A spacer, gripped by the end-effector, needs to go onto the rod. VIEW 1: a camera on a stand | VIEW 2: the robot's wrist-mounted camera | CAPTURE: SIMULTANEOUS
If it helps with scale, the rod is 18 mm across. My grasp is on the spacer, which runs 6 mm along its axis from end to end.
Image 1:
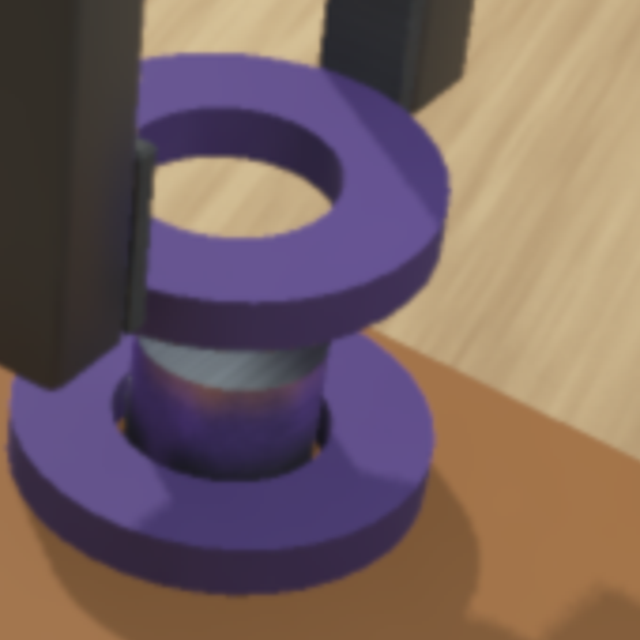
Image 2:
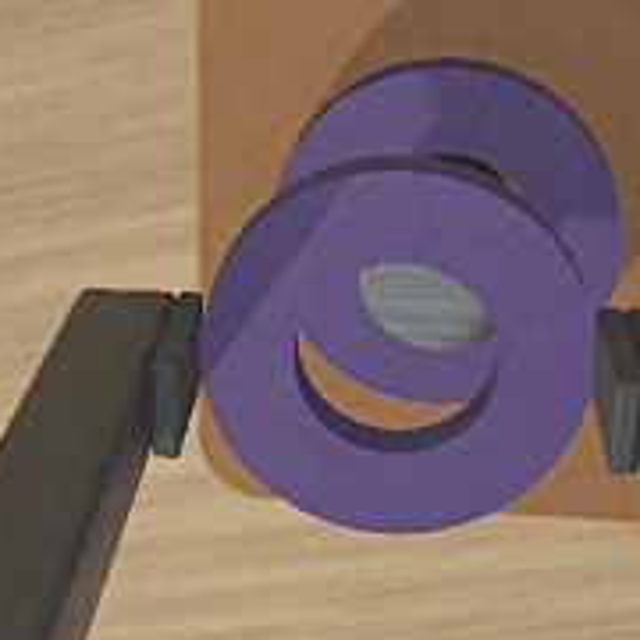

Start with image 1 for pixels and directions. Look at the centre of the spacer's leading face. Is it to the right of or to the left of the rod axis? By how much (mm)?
2.0 mm left
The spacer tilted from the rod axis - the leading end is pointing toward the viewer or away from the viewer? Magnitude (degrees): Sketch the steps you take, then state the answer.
Leading end at (225, 221)
10 mm back along its center line: (233, 130)
If it were straight, that would be at (236, 129)
The difference has a component of 1.3 px toward the viewer
At about 6.01 px/mm, that's 1.3 / 6.01 = 0.2 mm
Its rear end leans asin(0.2 / 10) = 1° that way, so its leading end points away from the viewer
So: 1° away
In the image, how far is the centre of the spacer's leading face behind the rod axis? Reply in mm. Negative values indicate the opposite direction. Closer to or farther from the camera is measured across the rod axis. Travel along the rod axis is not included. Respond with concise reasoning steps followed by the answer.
Image 1: leading end at (225, 221), rod at (232, 330)
Image 2: leading end at (397, 339), rod at (442, 272)
Let g be the gap along the axis, d the offset away from image 1's camera, and s the offset to the right in image 1
s ≈ -2.0 mm
In image 1 it looks 9.8 mm out along the axis: 0.81 g + 0.58 d = 9.8
In image 2 it looks -4.2 mm across the axis (right is positive): -0.85 d - 0.52 s = -4.2
Solving: g = 7.7 mm, d = 6.2 mm
So: +6.2
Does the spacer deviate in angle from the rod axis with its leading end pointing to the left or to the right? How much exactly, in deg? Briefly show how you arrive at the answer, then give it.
Leading end at (225, 221)
10 mm back along its center line: (233, 130)
If it were straight, that would be at (236, 129)
The difference has a component of 3.0 px to the left
At about 11.22 px/mm, that's 3.0 / 11.22 = 0.3 mm
Its rear end leans asin(0.3 / 10) = 2° that way, so its leading end points to the right
So: 2° right
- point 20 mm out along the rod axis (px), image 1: (257, 146)
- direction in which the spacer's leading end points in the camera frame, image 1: [-0.01, 0.76, 0.65]
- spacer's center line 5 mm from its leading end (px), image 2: (397, 358)
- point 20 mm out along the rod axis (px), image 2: (438, 343)
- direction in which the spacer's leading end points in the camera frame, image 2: [0.04, -0.39, 0.92]
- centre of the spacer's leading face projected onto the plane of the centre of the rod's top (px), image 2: (401, 312)
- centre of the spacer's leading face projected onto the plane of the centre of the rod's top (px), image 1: (216, 289)
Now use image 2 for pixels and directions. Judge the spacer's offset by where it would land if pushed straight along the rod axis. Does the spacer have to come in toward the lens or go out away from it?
in
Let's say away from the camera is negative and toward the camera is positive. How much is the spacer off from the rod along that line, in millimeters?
-5.0 mm
